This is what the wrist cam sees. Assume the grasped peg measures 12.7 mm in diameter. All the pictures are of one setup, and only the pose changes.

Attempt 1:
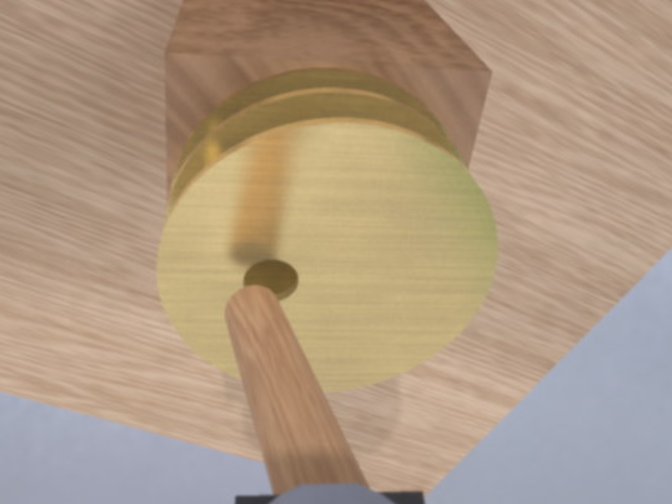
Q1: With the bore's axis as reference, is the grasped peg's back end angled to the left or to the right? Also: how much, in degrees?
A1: 10° right

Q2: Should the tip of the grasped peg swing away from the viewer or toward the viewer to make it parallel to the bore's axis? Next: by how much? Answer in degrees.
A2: 18° toward

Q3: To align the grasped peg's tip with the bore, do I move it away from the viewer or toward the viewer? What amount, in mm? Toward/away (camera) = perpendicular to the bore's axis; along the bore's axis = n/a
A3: 0.2 mm toward
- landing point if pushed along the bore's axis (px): (251, 282)

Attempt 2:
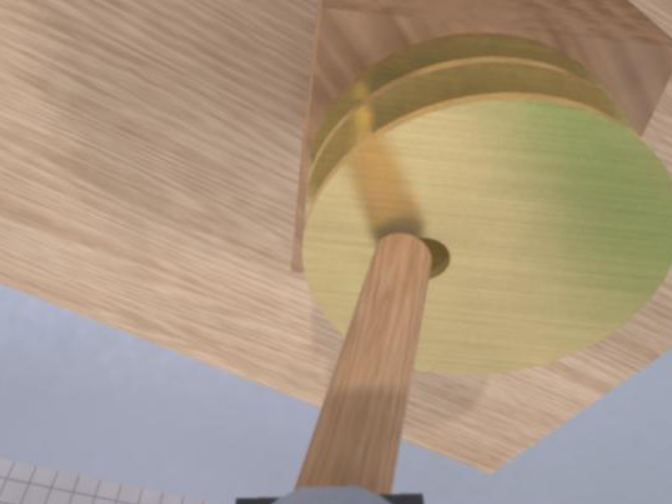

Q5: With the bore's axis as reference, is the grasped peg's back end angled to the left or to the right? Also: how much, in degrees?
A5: 12° left

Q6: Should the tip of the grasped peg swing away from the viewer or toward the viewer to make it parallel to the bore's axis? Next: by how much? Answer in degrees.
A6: 12° toward

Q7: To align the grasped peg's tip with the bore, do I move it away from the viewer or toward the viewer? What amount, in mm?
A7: 4.8 mm away
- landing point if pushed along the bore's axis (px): (402, 246)

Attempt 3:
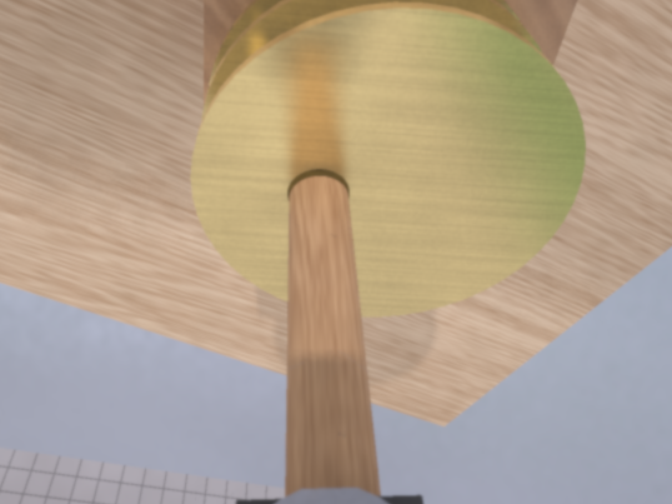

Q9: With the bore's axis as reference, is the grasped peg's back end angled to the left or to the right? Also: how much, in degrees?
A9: 0°

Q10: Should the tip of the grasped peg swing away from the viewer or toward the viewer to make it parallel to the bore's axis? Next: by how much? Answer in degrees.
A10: 0°

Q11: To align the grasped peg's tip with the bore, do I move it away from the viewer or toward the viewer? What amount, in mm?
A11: 0.0 mm
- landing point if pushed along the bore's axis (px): (318, 193)

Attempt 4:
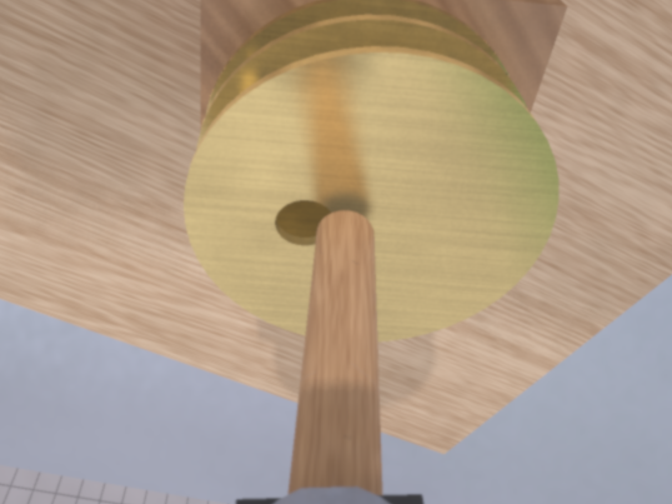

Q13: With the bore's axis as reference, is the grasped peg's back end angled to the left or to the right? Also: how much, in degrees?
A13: 4° left

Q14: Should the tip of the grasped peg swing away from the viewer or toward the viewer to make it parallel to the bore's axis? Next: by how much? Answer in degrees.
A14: 6° toward
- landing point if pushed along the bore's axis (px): (344, 223)

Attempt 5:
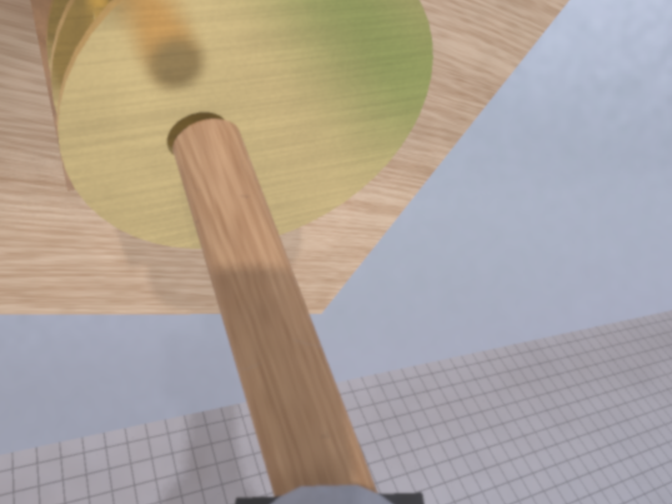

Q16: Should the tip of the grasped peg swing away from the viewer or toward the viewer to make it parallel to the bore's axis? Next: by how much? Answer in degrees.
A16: 10° away

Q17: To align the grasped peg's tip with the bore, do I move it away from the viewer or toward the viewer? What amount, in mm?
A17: 10.7 mm away
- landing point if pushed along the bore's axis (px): (190, 98)

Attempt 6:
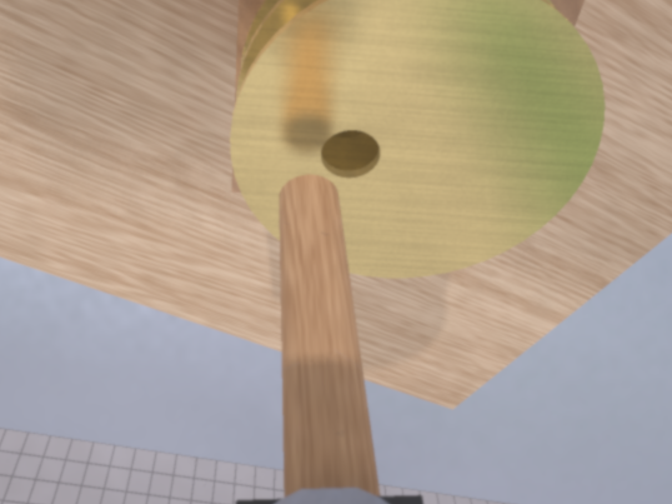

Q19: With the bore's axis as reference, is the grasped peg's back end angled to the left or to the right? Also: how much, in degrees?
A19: 2° right

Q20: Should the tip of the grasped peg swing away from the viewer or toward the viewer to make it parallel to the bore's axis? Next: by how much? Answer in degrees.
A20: 1° away

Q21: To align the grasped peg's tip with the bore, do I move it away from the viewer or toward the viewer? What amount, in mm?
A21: 1.5 mm toward
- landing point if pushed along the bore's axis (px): (307, 162)

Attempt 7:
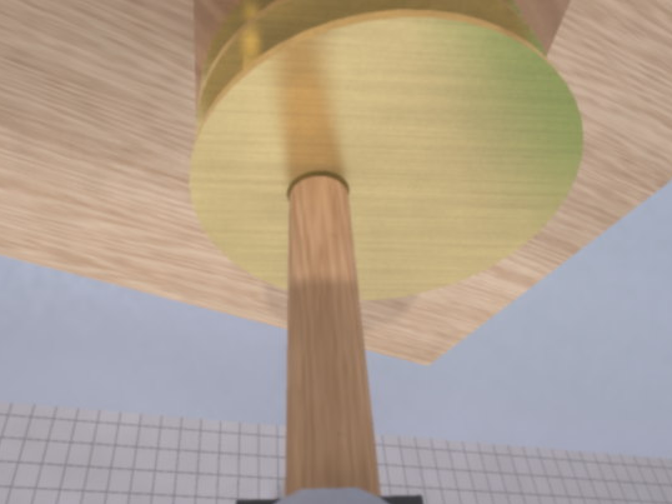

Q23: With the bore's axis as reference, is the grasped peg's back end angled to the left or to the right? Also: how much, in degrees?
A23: 2° left

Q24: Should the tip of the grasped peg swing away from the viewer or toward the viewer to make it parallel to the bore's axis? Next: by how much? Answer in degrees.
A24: 6° toward

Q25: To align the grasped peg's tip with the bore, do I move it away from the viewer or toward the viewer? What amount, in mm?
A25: 0.1 mm toward
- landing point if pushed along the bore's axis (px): (318, 193)
